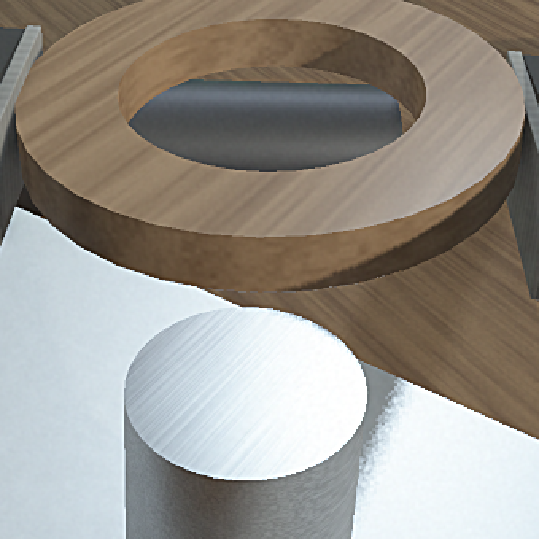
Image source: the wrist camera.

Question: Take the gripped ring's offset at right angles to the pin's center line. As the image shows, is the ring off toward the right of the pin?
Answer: Yes
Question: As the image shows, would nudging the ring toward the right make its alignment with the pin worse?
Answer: Yes
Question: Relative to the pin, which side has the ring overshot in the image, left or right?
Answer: Right
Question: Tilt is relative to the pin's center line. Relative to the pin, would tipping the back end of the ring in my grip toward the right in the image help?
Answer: Yes
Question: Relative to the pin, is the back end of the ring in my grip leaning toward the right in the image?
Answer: No
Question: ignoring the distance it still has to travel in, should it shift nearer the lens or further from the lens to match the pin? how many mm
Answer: nearer the lens, 18.1 mm
